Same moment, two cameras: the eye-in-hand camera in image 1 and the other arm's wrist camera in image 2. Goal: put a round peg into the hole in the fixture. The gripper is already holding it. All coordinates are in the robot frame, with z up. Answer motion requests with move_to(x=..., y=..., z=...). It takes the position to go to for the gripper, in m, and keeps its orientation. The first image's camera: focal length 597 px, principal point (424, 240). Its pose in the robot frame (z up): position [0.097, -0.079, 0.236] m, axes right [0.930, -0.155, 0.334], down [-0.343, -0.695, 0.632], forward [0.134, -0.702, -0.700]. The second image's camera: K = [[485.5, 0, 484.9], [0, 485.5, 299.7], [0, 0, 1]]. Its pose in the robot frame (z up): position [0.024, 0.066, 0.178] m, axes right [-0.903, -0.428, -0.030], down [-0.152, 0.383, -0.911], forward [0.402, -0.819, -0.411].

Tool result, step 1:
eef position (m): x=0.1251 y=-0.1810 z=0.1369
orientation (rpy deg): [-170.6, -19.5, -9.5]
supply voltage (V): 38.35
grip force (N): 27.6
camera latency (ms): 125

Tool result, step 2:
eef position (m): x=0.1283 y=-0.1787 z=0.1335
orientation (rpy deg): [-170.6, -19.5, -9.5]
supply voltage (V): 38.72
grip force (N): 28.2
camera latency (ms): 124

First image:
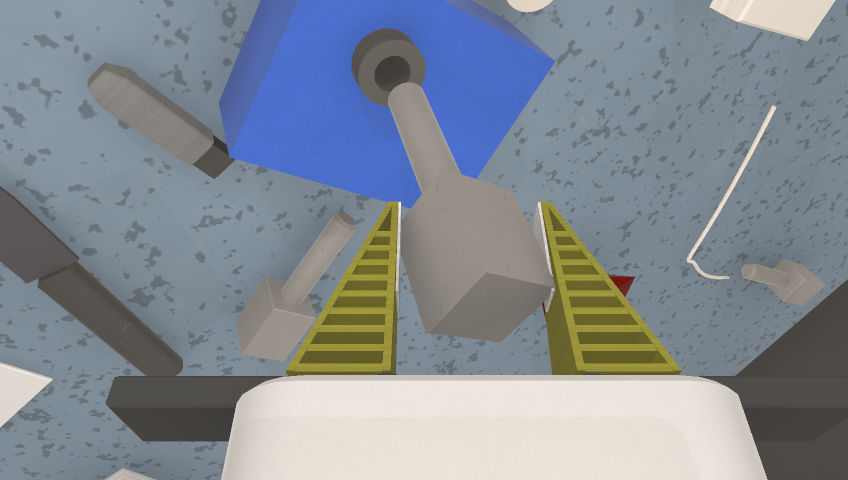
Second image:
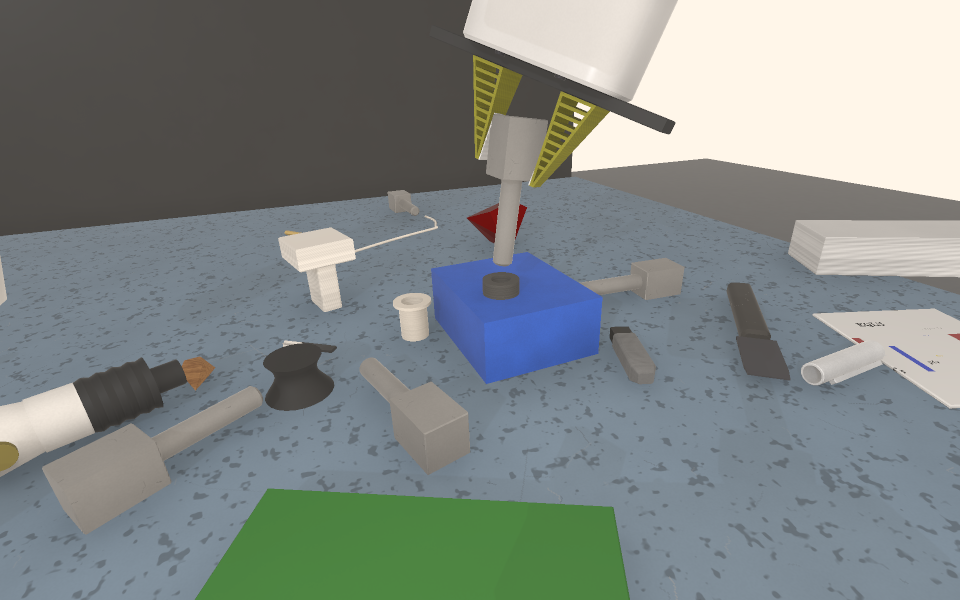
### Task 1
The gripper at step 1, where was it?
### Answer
x=0.1251 y=-0.1810 z=0.1369
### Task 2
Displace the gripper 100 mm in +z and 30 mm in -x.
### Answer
move_to(x=0.0983, y=-0.1787, z=0.2335)
